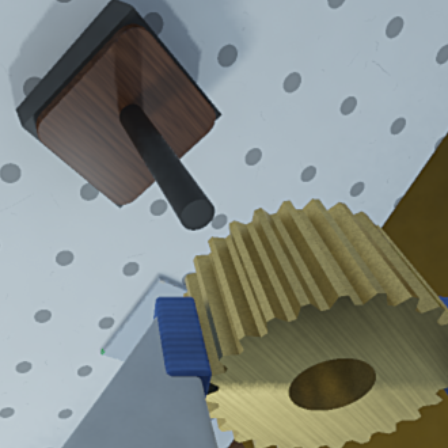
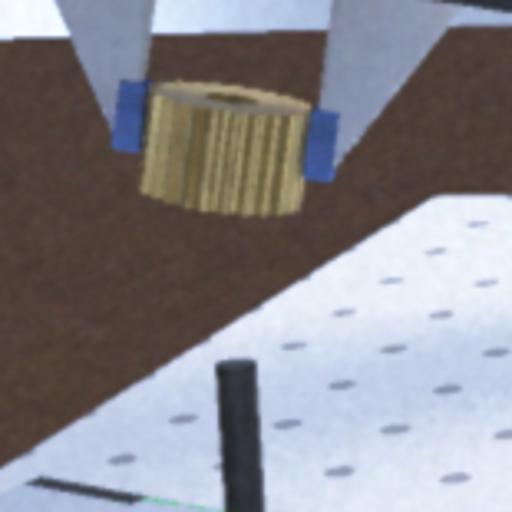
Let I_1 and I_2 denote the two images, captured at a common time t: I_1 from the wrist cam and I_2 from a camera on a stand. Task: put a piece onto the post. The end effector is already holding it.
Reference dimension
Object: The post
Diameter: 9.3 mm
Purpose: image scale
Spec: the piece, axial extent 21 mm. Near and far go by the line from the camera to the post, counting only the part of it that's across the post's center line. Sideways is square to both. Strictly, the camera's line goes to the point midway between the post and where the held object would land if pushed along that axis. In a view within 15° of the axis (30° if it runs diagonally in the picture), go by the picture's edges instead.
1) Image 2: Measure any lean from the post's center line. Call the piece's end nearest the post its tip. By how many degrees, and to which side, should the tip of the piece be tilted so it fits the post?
11° to the right
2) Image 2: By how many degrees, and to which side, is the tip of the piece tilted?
11° to the left
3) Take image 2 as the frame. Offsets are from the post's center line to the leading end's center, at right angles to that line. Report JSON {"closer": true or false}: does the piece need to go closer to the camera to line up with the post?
{"closer": false}
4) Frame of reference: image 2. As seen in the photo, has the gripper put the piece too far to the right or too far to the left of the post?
It has put it too far to the left.
